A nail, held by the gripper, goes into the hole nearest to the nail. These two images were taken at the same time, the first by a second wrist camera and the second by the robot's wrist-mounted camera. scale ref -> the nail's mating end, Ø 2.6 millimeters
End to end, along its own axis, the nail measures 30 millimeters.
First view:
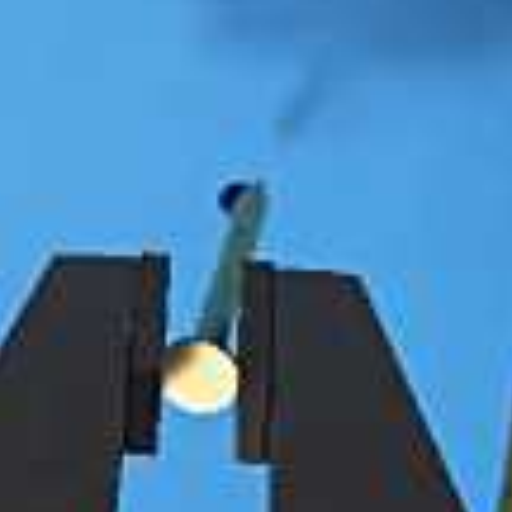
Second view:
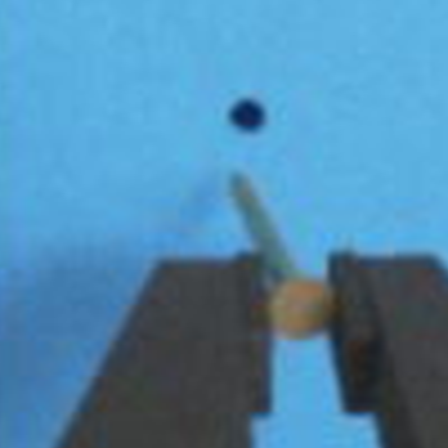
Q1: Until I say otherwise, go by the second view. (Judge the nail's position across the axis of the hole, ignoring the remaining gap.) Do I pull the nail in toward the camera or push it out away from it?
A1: Pull it in toward the camera, 4 mm.
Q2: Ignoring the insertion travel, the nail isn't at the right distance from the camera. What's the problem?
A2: It's too far from the camera.
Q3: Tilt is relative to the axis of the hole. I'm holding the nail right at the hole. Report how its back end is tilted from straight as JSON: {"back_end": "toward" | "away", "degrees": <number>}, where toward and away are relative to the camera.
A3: {"back_end": "away", "degrees": 2}
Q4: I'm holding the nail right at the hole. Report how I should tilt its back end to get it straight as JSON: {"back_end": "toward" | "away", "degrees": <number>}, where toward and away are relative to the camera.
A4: {"back_end": "toward", "degrees": 2}
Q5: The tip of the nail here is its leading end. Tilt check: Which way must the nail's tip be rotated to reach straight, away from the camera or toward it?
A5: The tip must be rotated 2° away from the camera.
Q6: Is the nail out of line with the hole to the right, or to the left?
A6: left
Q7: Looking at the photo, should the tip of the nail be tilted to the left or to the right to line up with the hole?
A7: To the right.
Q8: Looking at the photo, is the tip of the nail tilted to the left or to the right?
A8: To the left.
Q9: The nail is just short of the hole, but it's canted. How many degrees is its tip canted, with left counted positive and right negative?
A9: +8°
